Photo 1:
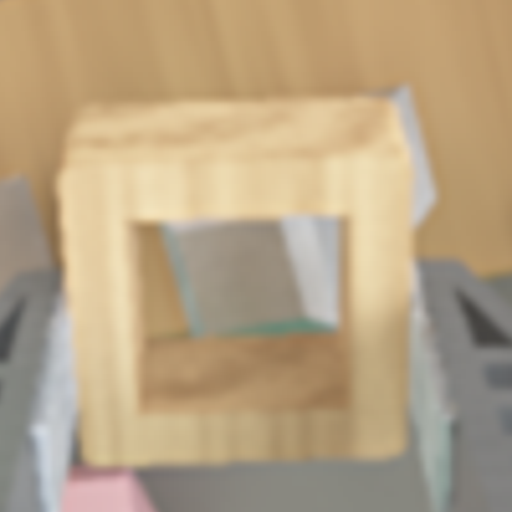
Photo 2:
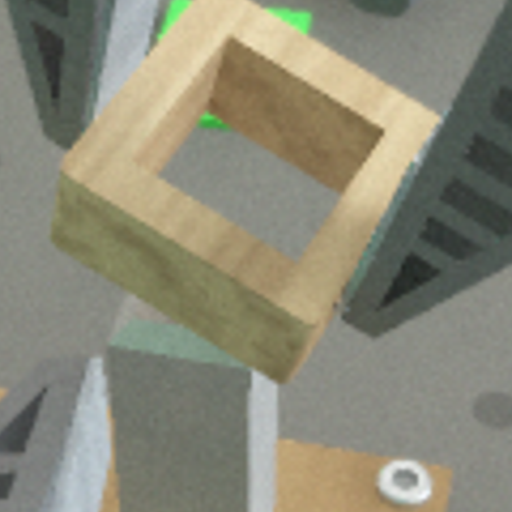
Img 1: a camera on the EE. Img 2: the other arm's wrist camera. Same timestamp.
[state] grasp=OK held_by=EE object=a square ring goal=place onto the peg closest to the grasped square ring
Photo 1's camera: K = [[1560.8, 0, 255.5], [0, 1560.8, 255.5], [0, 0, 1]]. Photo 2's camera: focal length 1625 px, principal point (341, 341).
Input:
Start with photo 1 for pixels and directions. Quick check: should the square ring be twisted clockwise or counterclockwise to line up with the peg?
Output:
counterclockwise
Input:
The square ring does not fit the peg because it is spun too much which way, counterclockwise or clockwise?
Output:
clockwise
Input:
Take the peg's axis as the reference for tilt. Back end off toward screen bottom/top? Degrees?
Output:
Toward screen bottom, 10°
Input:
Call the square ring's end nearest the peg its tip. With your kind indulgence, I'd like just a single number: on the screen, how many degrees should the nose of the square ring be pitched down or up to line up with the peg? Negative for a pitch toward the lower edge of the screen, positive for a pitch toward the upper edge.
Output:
-10°
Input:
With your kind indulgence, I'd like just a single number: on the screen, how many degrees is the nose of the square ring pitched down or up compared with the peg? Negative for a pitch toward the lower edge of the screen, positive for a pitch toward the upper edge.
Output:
+10°
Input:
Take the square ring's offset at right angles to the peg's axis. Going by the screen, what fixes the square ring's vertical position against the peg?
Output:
Bring it lower
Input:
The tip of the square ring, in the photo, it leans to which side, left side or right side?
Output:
left
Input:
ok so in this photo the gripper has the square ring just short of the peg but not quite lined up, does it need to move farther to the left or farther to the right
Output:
farther to the left
